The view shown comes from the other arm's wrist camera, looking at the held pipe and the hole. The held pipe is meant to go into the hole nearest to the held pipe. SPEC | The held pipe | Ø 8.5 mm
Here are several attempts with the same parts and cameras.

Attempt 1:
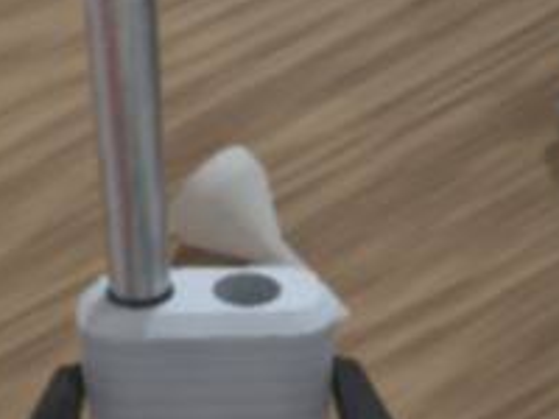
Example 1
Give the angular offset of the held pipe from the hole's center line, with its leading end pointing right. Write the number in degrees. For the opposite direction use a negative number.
0
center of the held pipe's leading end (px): [139, 283]
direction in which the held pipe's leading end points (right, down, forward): [0.00, 0.87, 0.50]
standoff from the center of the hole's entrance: 2 mm

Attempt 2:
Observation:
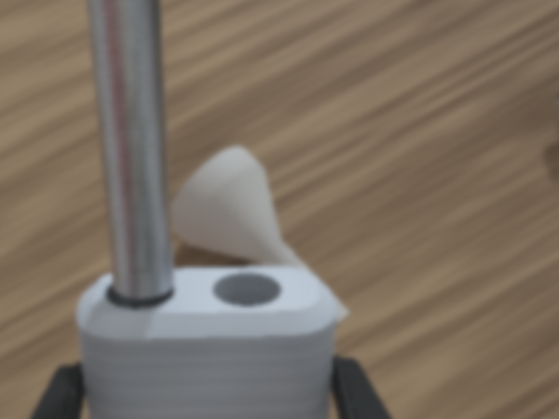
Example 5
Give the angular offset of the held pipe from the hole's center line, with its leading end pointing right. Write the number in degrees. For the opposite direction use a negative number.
0
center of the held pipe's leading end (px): [143, 282]
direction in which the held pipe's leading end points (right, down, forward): [0.00, 0.87, 0.50]
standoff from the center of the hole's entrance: 1 mm

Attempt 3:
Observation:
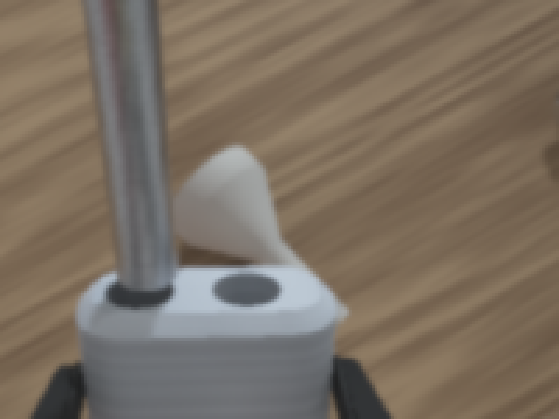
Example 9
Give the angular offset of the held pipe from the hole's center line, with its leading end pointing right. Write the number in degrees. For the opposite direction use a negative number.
2
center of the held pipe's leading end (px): [147, 272]
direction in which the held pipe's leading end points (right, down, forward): [0.02, 0.80, 0.60]
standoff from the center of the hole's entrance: 3 mm

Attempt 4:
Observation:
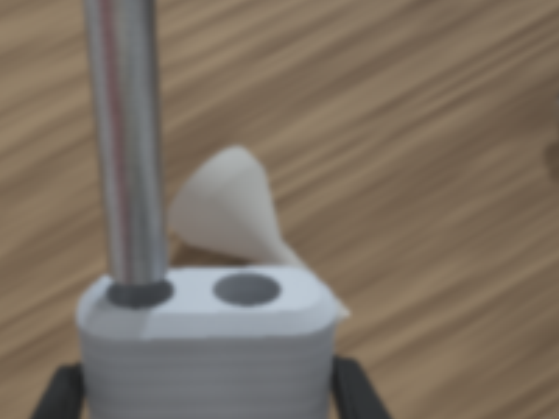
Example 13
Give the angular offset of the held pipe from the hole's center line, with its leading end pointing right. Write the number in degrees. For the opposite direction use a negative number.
0
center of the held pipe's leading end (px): [138, 270]
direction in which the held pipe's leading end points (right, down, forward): [0.00, 0.87, 0.50]
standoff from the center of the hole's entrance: 3 mm

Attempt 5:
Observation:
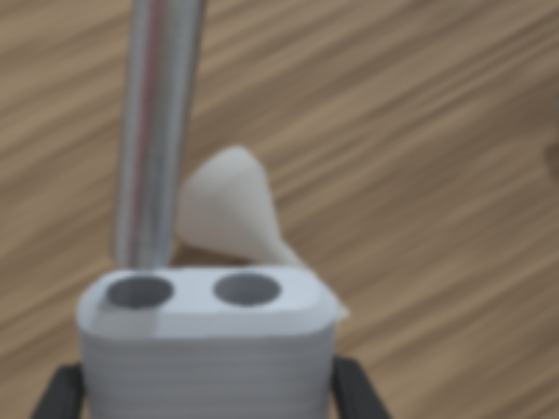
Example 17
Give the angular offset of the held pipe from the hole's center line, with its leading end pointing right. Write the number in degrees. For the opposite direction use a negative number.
-9
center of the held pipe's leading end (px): [139, 255]
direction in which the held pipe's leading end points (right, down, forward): [-0.16, 0.83, 0.53]
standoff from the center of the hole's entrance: 6 mm

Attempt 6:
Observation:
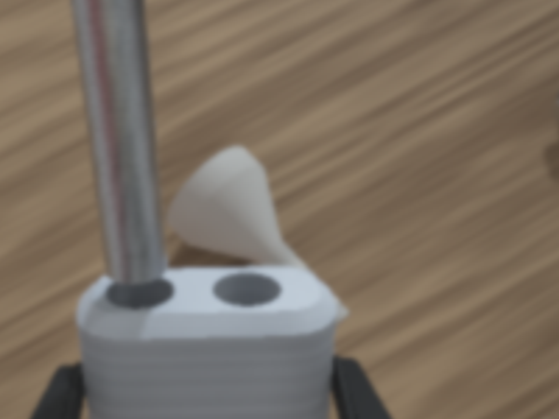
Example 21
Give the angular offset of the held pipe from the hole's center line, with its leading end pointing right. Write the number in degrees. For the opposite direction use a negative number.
2
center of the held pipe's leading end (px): [136, 268]
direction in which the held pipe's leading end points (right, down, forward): [0.03, 0.86, 0.52]
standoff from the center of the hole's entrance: 4 mm
